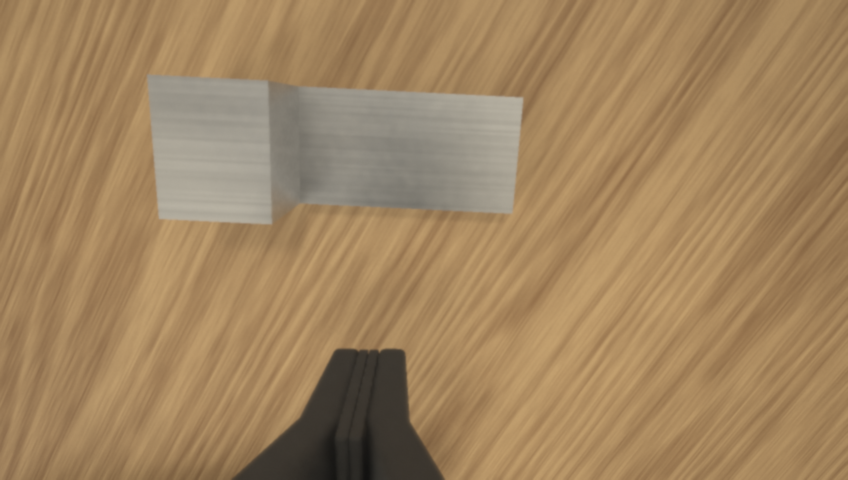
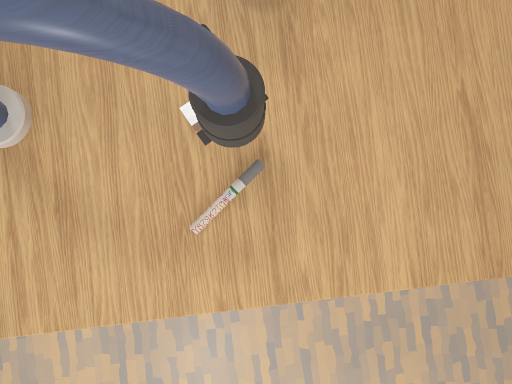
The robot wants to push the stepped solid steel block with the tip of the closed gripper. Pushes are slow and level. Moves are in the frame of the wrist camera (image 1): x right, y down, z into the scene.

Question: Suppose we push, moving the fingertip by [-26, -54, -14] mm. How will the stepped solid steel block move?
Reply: It slides, and turns clockwise by about 25° (seen from above).

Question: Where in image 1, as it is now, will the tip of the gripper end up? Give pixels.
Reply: [251, 170]

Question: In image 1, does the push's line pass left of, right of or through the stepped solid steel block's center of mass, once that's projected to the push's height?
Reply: Left of it

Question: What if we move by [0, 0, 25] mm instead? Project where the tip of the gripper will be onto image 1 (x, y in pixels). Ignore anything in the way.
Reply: [378, 361]

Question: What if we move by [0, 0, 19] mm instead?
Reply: [376, 366]

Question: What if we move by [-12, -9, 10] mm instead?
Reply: [331, 341]

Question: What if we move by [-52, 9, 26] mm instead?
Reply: [211, 388]
